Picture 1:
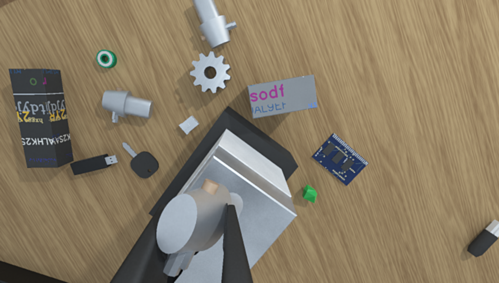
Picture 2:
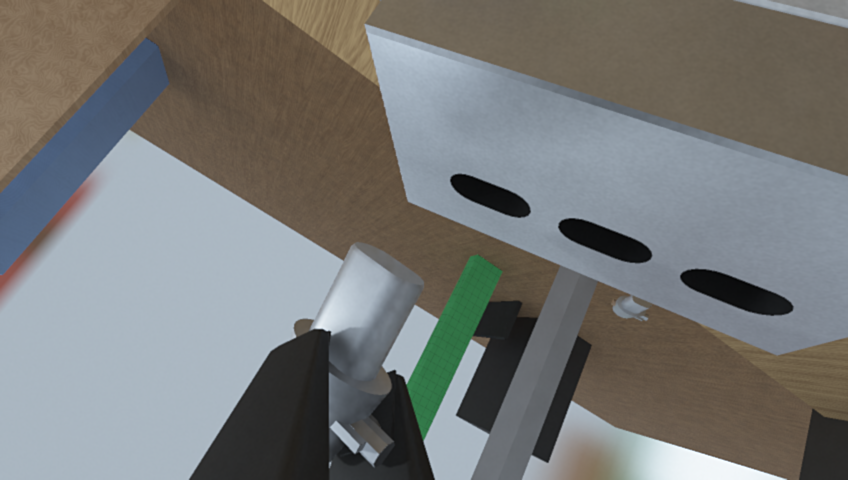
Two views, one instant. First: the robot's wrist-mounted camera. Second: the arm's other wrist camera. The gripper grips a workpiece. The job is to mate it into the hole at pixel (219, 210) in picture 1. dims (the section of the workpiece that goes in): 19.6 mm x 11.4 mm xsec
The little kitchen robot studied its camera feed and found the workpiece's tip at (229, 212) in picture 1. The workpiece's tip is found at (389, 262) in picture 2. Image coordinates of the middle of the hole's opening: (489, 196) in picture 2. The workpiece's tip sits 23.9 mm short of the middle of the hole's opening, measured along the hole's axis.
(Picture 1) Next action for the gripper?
Swing the workpiece's back end 21° right and 18° away from the camera, pivoting on its tip. Roll it 14° clockwise, as seen from its back end. Move the workpiece 5 mm left and 12 mm away from the camera. Then guide it straight in.

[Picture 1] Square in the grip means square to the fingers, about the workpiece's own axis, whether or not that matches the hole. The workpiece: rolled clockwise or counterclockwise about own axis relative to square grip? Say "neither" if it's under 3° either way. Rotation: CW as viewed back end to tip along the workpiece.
Clockwise
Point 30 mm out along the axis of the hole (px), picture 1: (212, 239)
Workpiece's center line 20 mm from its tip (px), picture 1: (211, 215)
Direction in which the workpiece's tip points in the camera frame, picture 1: [0.30, 0.17, 0.94]
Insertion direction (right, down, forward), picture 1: [0.00, -0.21, 0.98]
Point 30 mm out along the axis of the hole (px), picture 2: (430, 312)
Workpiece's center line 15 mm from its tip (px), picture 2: (359, 320)
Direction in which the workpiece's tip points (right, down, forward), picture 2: [0.46, -0.87, -0.16]
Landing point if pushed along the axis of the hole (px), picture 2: (437, 177)
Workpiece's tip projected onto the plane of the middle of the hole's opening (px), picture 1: (232, 192)
